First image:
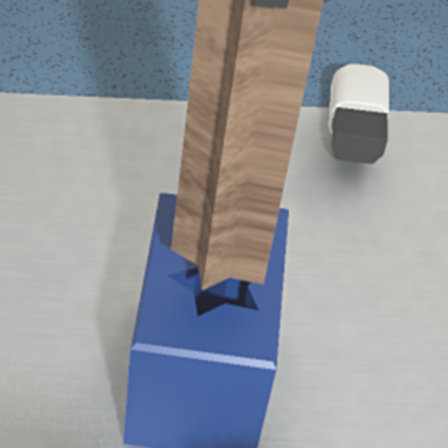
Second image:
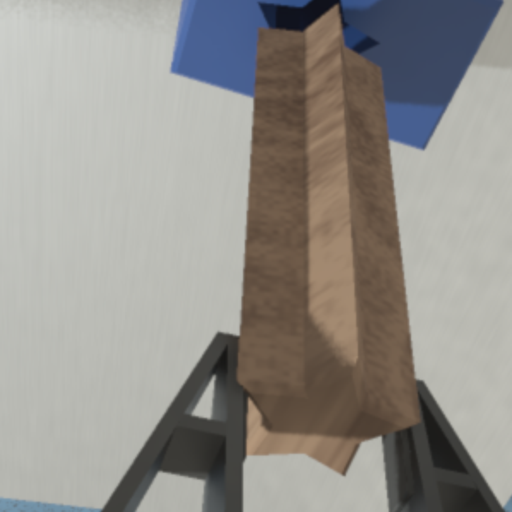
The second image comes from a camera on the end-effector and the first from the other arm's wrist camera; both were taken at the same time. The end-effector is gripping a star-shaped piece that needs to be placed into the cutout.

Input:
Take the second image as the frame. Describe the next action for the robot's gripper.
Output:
It's lined up and straight, so slide it straight in.
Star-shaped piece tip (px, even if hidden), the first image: (222, 259)
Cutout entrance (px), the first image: (218, 282)
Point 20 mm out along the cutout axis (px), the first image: (227, 231)
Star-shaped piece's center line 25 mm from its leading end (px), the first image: (233, 191)
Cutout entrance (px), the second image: (312, 42)
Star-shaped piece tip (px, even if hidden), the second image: (313, 63)
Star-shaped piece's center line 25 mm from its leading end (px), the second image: (314, 128)
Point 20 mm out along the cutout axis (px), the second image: (314, 90)
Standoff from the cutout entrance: 9 mm
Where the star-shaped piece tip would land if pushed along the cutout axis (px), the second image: (312, 42)
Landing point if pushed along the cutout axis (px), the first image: (218, 282)
